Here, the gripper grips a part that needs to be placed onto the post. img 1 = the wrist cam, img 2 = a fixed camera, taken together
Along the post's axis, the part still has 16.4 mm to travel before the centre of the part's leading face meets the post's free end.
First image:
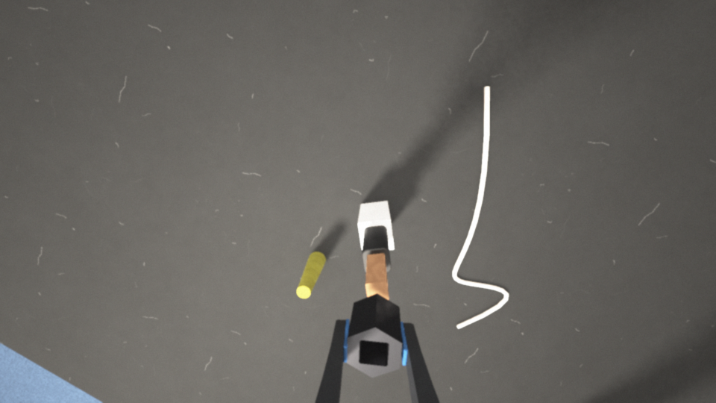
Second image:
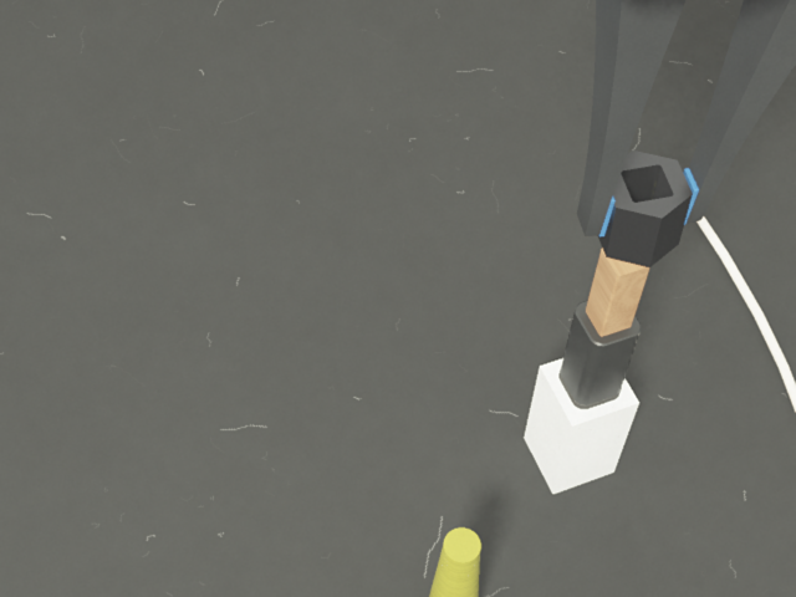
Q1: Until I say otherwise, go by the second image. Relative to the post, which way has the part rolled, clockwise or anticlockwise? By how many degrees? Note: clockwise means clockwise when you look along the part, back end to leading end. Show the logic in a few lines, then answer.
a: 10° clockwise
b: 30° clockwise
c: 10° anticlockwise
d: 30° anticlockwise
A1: Across its leading end, its midline runs from [599, 241] to [671, 228]
Matched to the post, that would run from [601, 246] to [668, 223]
So it's rolled about 10° clockwise
So: a

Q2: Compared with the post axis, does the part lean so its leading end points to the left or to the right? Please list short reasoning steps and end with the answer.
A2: Leading end at [635, 234]
20 mm back along its center line: [644, 194]
If it were straight, that would be at [647, 194]
The difference has a component of 2.7 px to the left
At about 3.28 px/mm, that's 2.7 / 3.28 = 0.8 mm
Its back end leans asin(0.8 / 20) = 2° that way, so its leading end points to the right
So: right

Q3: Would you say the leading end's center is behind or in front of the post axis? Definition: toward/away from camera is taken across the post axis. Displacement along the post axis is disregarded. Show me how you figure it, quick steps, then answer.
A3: The second image: leading end at [635, 234], post at [625, 257]
The first image: leading end at [375, 315], post at [377, 292]
Let g be the gap along the axis, d the offset away from the second image's camera, and s the offset to the right in the second image
s ≈ 0.9 mm
In the second image it looks 7.8 mm out along the axis: 0.63 g + 0.78 d = 7.8
In the first image it looks 12.0 mm out along the axis: 0.57 g - 0.68 d + 0.47 s = 12.0
Solving: g = 16.4 mm, d = -3.3 mm
So: in front
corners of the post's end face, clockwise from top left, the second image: [600, 248], [633, 237], [651, 265], [617, 276]
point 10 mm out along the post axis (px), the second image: [631, 238]
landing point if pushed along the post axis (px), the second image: [626, 265]
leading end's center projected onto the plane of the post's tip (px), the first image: [375, 296]
